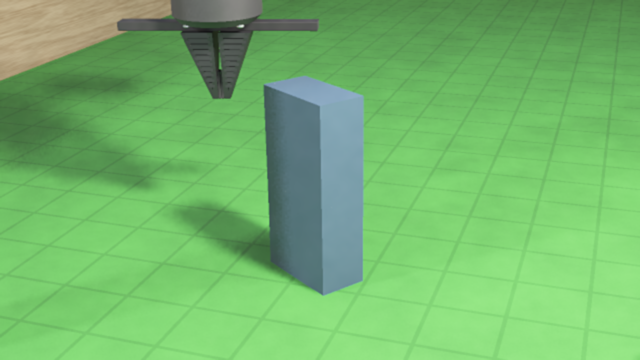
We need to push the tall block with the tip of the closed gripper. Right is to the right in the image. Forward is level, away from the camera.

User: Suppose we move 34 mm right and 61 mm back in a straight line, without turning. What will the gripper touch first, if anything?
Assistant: The tall block
